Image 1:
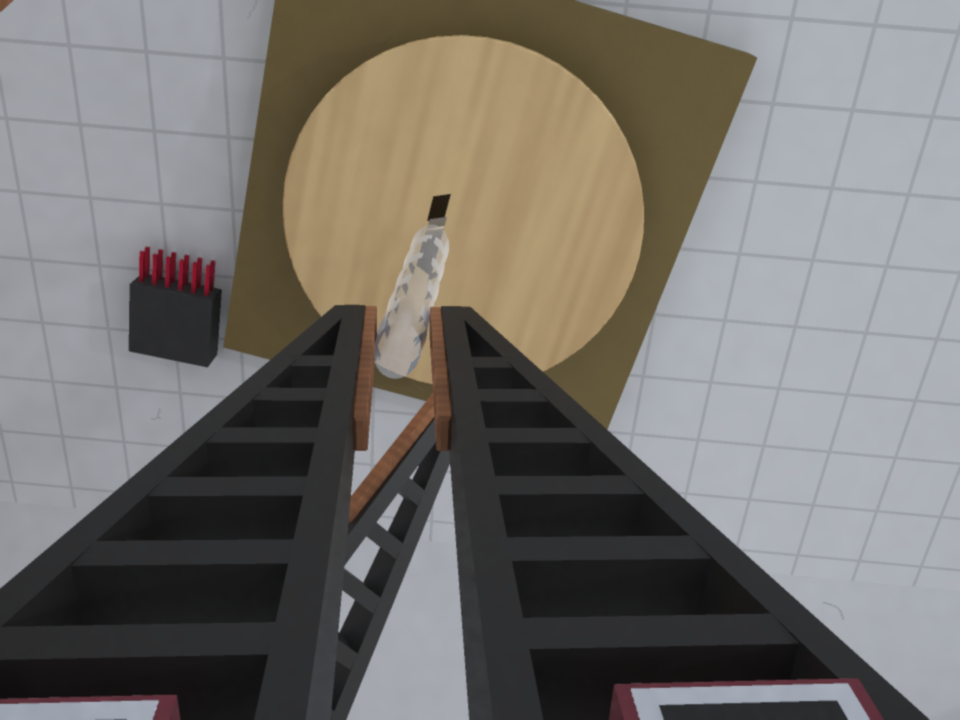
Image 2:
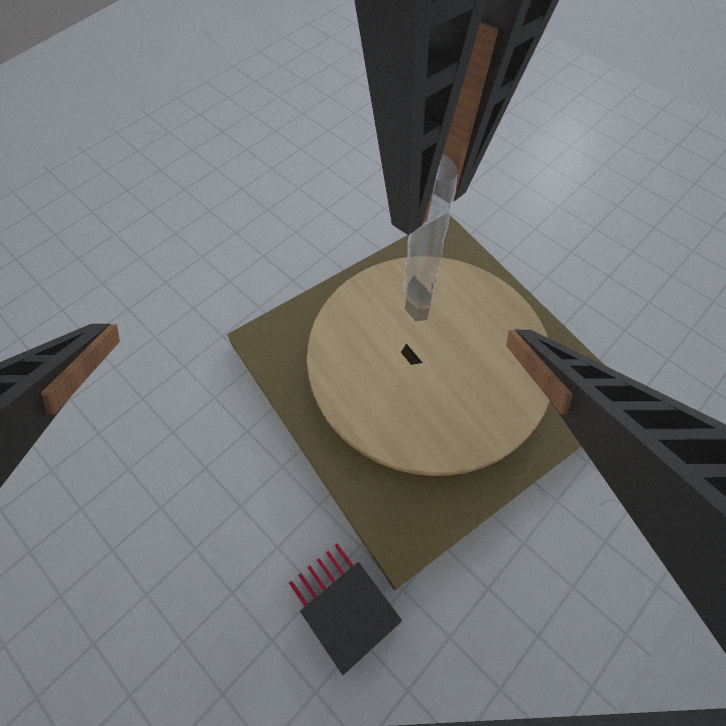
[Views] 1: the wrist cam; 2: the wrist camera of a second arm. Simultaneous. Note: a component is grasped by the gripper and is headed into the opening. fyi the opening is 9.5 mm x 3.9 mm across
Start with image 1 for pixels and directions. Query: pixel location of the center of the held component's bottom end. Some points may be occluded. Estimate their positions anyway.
(434, 233)
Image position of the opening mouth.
(438, 210)
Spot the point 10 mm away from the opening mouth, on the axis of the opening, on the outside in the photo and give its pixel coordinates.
(433, 223)
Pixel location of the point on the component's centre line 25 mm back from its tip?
(421, 276)
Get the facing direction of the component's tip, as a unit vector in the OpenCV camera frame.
[0.06, -0.45, 0.89]
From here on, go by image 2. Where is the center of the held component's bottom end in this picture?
(414, 313)
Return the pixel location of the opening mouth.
(410, 355)
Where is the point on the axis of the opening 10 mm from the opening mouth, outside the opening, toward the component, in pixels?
(412, 341)
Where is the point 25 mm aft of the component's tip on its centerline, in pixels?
(422, 261)
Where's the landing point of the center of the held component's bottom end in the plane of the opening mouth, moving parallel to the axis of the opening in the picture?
(408, 349)
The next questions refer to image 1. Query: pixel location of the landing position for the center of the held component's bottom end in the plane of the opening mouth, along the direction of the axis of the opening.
(444, 202)
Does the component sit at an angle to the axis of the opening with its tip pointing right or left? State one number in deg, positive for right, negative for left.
0
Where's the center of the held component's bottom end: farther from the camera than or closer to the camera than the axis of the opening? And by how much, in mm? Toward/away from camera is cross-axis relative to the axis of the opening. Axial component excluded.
2.3 mm closer
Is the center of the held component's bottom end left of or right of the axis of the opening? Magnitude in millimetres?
0.9 mm right
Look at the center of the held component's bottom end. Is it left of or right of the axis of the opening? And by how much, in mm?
0.9 mm right
